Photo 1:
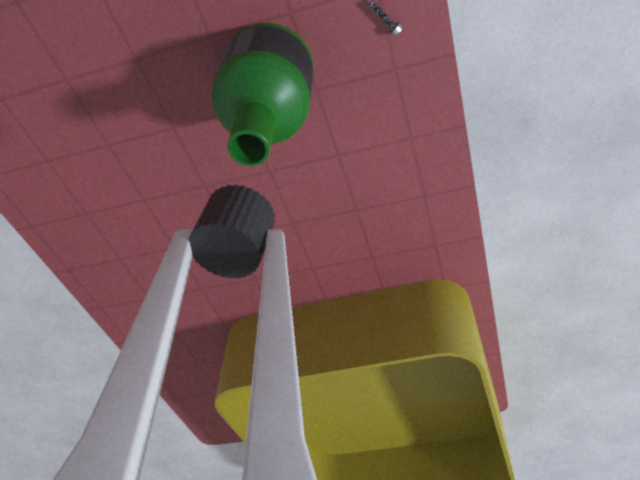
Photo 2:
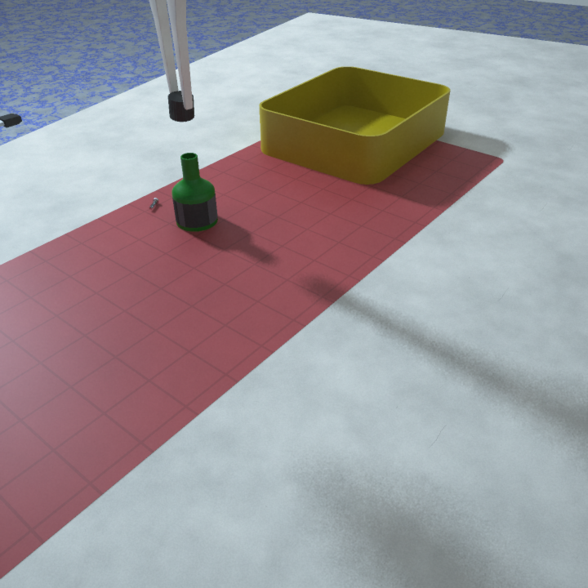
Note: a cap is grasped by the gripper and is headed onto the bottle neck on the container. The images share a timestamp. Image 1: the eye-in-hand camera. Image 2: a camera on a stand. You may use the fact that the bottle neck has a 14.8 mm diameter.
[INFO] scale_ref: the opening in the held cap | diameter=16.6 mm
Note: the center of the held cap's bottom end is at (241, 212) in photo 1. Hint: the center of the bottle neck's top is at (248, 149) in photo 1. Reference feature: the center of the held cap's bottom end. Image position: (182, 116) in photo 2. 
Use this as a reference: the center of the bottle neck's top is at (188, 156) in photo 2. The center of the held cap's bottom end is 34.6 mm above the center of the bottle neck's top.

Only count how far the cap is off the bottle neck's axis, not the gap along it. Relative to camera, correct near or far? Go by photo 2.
Near
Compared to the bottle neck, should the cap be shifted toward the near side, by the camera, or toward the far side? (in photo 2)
Toward the near side, 2 mm.
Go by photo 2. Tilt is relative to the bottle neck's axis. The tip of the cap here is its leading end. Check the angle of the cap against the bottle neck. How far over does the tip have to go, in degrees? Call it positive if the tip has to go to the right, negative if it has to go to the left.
+3°
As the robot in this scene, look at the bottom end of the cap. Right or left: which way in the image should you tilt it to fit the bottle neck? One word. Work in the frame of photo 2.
right
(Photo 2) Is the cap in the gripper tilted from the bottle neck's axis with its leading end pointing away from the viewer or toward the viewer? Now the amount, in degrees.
away, 7°
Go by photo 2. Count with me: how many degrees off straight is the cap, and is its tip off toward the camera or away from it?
7 degrees, away from the camera.
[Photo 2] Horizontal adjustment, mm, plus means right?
1 mm
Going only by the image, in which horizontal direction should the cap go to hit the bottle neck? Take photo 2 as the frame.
Rightward
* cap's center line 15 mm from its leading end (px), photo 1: (226, 246)
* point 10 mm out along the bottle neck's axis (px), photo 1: (244, 165)
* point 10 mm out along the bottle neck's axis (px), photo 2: (187, 145)
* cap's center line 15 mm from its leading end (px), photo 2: (180, 99)
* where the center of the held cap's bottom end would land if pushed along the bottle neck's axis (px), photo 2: (187, 155)
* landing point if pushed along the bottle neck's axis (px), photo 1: (256, 148)
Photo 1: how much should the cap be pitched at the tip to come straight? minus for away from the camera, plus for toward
-2°
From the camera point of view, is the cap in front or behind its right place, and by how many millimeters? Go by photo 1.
In front, 1 mm
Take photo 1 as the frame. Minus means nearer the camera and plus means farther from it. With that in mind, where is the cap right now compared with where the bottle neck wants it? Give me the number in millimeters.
-1 mm
